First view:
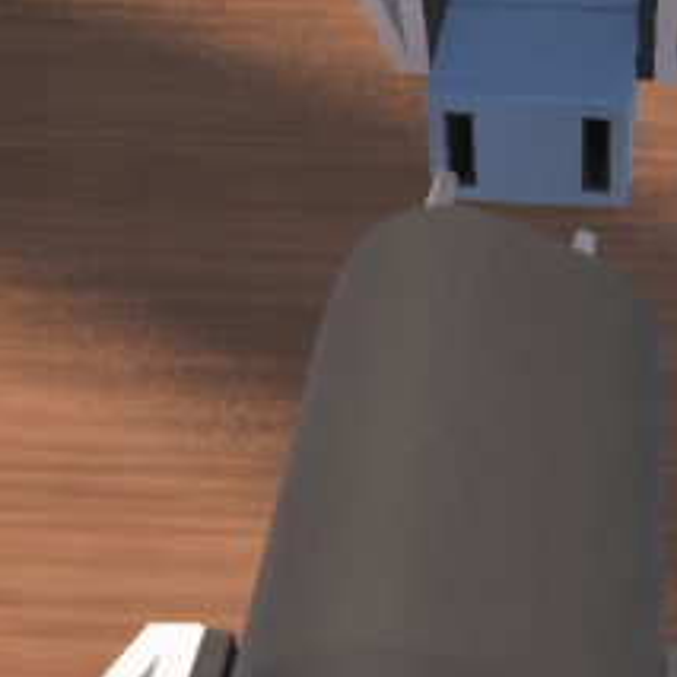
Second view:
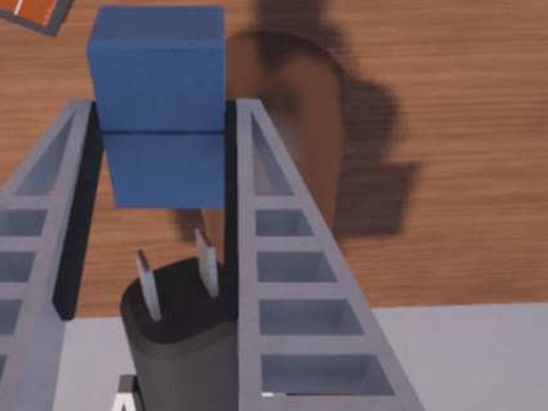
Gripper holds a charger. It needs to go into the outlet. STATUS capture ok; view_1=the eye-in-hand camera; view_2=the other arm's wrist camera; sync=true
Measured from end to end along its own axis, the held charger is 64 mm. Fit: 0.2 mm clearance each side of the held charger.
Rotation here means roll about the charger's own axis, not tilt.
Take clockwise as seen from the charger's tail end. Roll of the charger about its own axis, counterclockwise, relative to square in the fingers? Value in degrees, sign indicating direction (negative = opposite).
-24
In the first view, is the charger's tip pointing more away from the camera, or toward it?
away
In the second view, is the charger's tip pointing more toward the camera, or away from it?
toward
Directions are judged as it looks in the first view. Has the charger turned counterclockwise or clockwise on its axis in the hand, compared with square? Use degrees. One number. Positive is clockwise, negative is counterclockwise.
24
